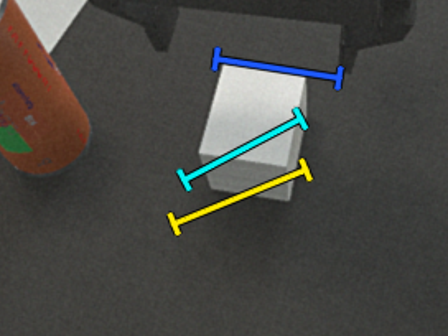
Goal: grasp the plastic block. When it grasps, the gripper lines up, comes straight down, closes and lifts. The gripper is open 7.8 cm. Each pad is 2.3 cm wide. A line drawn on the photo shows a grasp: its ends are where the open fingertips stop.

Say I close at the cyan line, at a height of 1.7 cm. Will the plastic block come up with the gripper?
No.
